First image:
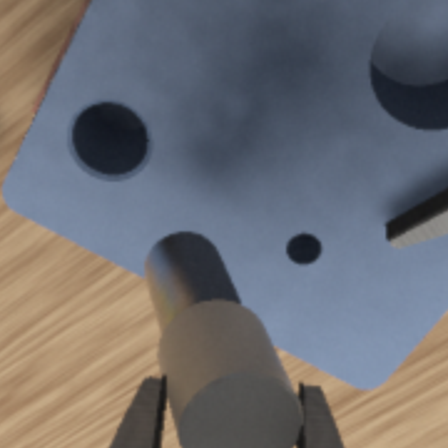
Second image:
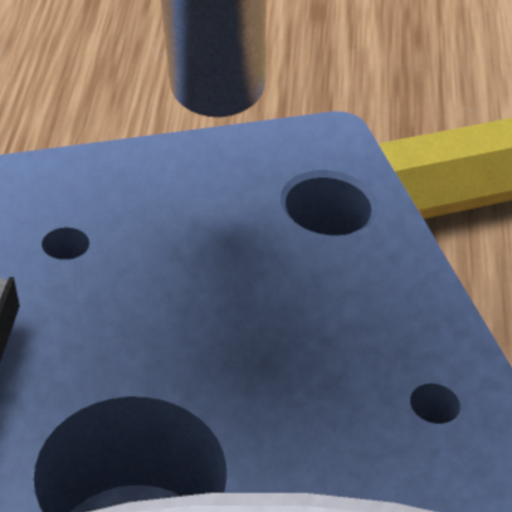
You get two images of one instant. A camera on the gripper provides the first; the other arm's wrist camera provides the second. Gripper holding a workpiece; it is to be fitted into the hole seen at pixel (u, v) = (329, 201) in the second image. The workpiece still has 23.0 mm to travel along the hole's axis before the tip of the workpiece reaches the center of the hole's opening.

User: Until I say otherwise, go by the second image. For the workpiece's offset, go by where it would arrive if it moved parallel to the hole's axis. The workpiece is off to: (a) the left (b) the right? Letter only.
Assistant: a
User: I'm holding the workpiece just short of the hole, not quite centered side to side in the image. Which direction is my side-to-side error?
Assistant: Leftward.
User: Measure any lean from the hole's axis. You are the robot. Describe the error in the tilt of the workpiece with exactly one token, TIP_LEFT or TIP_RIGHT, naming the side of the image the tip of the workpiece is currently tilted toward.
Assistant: TIP_RIGHT
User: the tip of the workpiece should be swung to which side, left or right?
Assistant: left
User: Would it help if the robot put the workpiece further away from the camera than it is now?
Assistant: Yes
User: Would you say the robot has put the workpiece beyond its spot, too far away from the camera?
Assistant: No
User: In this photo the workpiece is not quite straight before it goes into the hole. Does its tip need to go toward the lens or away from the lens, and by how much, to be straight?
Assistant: Toward the lens, 14°
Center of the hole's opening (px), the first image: (109, 141)
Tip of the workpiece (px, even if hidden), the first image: (181, 264)
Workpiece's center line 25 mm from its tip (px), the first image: (205, 330)
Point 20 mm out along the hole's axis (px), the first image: (95, 190)
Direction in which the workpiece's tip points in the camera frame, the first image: [-0.18, -0.54, 0.82]
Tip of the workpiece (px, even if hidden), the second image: (218, 86)
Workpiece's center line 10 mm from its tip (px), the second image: (215, 37)
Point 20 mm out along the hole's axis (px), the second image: (345, 101)
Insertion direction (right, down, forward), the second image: [-0.11, 0.66, 0.75]
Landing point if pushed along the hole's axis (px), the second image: (212, 205)
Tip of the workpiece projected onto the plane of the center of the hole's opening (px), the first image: (190, 204)
